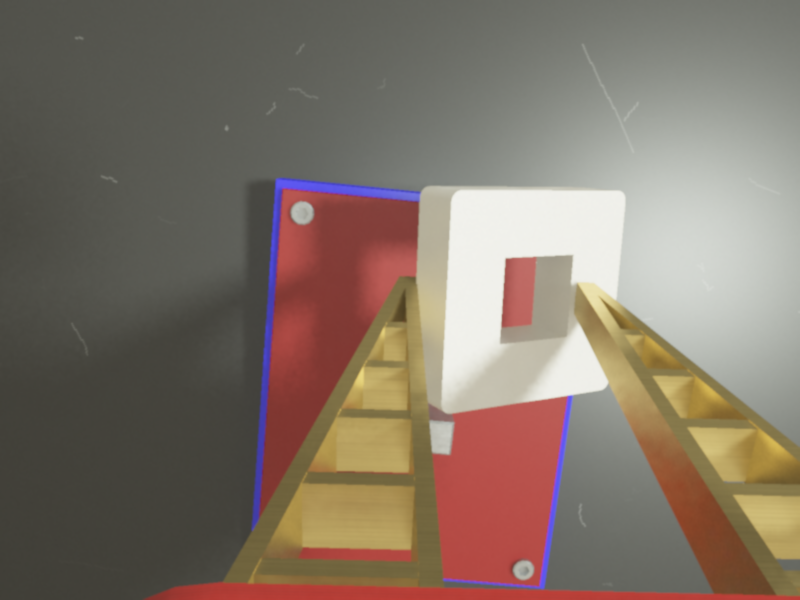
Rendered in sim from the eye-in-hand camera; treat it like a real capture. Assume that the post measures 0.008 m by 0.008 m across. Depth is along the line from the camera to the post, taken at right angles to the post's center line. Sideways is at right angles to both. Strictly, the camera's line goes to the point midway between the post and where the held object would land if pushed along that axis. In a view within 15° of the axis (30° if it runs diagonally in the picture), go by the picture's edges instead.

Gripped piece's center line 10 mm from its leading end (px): x=532, y=297
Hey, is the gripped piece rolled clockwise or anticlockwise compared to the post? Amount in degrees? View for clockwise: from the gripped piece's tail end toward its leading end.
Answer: Anticlockwise, 4°
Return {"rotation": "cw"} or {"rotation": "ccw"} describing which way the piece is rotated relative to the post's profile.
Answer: {"rotation": "ccw"}
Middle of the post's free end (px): x=435, y=438
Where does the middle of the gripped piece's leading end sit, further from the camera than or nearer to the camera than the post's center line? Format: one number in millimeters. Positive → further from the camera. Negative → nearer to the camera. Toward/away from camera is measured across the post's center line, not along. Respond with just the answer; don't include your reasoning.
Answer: -30.0
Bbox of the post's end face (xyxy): [418, 422, 452, 453]
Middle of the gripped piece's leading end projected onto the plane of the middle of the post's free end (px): x=495, y=280
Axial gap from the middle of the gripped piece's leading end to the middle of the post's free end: 9.9 mm
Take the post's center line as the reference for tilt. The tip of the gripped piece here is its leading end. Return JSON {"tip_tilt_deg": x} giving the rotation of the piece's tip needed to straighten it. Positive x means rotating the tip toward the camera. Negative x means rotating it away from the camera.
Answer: {"tip_tilt_deg": -12}
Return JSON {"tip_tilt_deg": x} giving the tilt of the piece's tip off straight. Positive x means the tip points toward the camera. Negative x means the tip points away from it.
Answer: {"tip_tilt_deg": 12}
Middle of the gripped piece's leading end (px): x=502, y=288
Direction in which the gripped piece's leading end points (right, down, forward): [-0.49, -0.19, 0.85]
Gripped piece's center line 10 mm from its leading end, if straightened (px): x=509, y=297
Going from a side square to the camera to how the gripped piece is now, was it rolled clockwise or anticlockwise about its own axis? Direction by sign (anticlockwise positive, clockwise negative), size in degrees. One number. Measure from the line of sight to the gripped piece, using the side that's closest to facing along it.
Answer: +17
